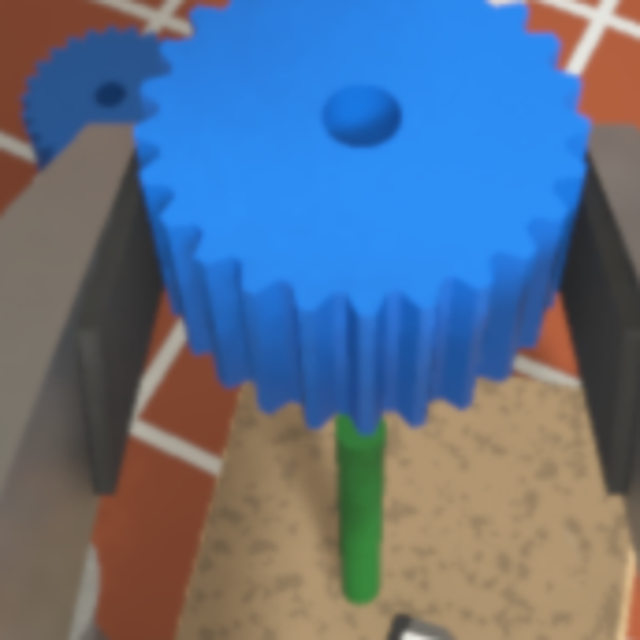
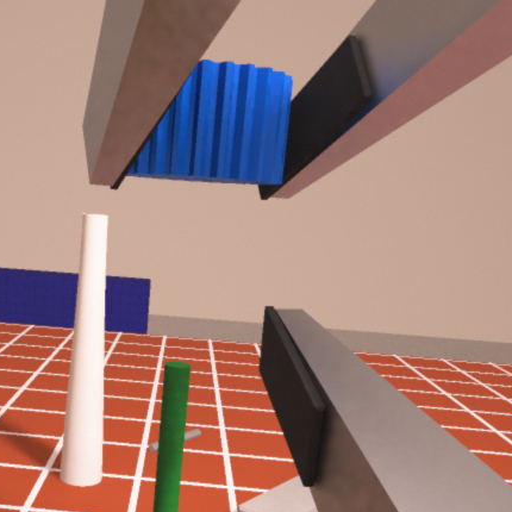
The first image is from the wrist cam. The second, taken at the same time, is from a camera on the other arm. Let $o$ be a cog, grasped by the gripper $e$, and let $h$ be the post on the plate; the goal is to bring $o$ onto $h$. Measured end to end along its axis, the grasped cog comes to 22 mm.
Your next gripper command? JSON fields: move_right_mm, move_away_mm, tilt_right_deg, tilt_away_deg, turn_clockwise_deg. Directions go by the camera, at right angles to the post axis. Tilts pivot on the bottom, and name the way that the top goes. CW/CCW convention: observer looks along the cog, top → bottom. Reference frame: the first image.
{"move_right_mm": -0.1, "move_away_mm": 1.9, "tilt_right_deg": 0, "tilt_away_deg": 0, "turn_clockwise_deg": 0}
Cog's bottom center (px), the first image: (361, 253)
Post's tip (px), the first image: (360, 426)
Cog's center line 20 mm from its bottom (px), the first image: (361, 128)
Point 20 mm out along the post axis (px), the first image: (360, 350)
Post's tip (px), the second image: (177, 364)
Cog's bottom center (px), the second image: (197, 179)
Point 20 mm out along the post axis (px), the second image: (184, 281)
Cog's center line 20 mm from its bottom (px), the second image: (205, 85)
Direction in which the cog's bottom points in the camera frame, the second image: [-0.06, 0.98, 0.21]
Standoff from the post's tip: 43.3 mm
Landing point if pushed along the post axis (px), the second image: (181, 366)
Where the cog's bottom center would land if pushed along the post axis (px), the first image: (361, 440)
